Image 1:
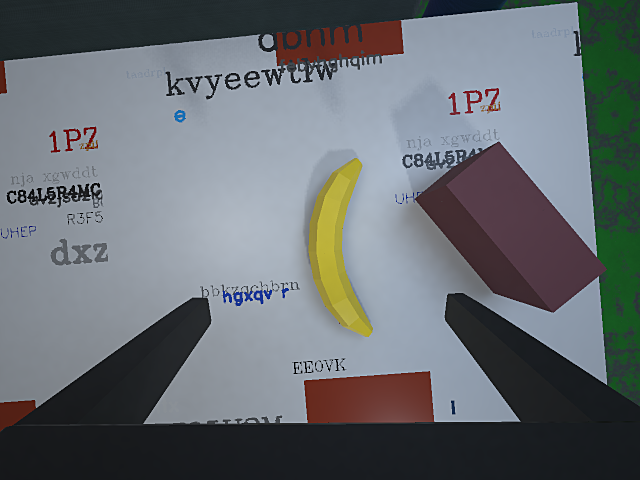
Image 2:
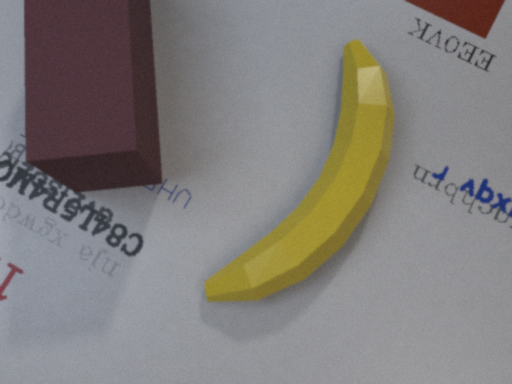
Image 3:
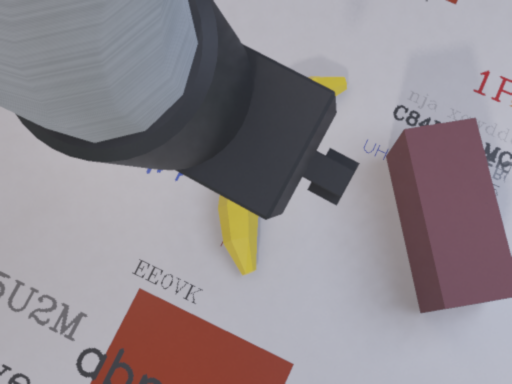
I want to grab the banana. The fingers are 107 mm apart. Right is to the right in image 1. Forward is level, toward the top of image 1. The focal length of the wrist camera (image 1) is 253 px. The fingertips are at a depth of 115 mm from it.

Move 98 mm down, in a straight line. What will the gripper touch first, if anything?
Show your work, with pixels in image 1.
Path of the gripper's tip: [326, 307] to [325, 275]
Height above the table: 116 mm to 18 mm
Nothing is in the way.
Answer: Nothing
